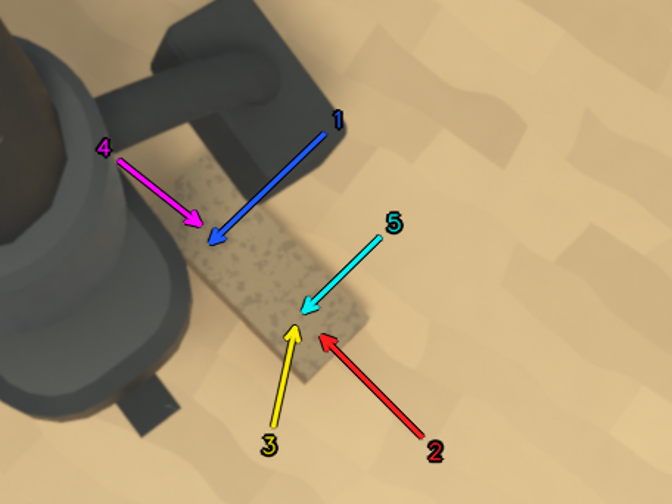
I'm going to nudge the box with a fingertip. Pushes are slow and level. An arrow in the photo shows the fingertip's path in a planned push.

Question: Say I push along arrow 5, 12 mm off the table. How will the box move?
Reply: It slides, and turns clockwise by about 20° (seen from above).
